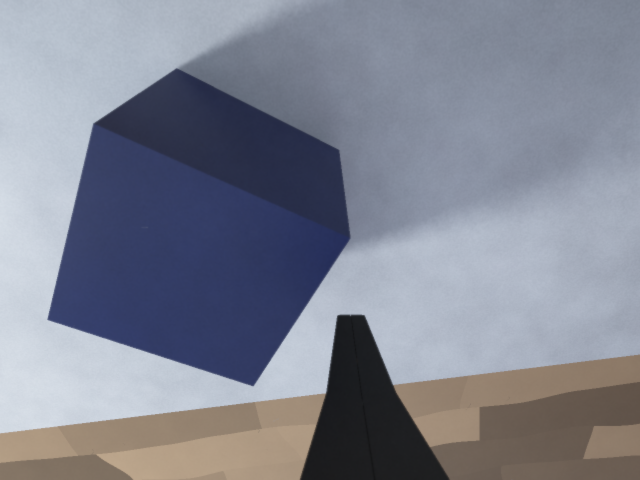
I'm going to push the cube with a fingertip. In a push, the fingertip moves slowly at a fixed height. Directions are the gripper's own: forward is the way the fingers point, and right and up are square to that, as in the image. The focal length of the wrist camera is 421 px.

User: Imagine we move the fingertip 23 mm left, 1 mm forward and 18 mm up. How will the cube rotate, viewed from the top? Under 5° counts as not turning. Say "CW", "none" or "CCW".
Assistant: CCW

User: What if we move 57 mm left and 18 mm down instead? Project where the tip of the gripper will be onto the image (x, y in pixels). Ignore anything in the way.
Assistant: (172, 359)

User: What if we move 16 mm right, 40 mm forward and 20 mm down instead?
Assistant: (380, 284)

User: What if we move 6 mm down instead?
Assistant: (349, 334)

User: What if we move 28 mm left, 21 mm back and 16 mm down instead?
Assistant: (253, 415)

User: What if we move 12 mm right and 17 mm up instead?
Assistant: (395, 276)

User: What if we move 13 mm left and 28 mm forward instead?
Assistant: (308, 264)

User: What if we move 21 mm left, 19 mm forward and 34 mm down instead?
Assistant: (287, 350)
